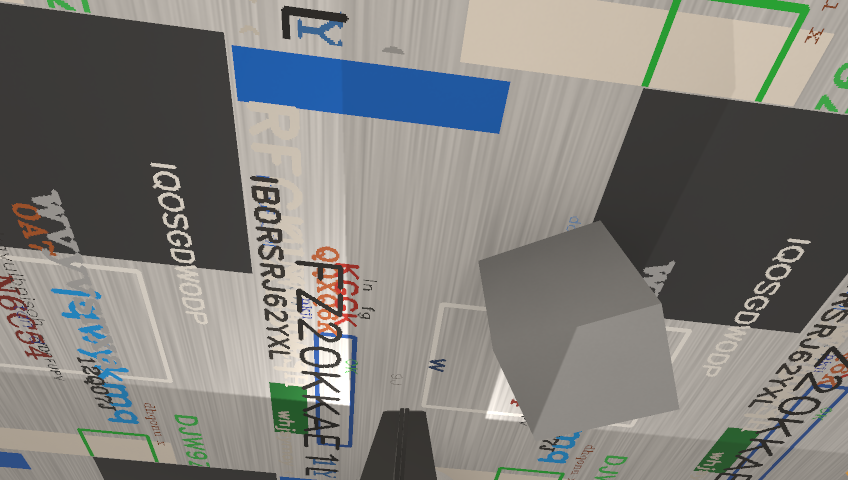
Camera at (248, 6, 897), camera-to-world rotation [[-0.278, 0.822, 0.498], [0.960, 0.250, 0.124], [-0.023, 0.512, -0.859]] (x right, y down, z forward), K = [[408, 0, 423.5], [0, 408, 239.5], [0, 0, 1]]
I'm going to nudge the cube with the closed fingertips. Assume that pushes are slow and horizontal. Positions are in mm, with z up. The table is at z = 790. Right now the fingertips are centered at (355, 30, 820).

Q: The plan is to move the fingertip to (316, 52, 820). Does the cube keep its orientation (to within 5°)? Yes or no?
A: No

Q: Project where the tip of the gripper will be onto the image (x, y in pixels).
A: (528, 349)
